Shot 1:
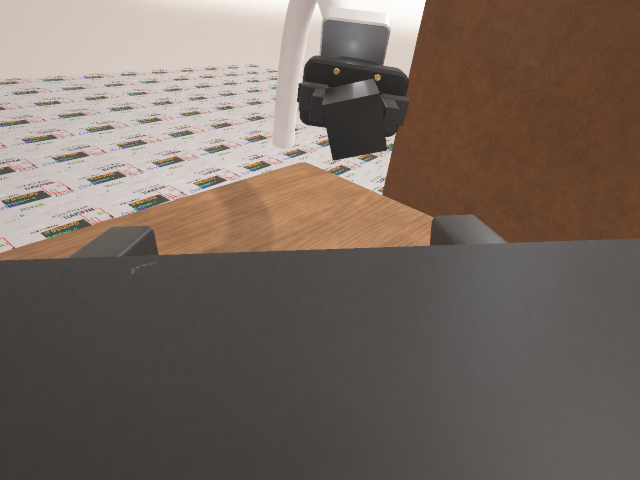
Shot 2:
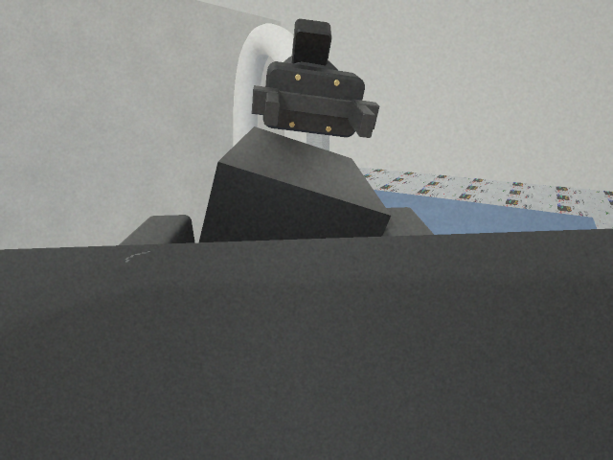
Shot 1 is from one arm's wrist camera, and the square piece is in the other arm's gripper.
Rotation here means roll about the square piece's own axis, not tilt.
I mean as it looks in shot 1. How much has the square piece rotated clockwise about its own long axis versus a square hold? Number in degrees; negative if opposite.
-20
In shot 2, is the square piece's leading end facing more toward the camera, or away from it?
away
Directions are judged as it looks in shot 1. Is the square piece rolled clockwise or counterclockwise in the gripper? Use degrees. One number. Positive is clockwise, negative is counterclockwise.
-20
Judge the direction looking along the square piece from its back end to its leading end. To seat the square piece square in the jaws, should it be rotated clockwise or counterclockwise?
counterclockwise
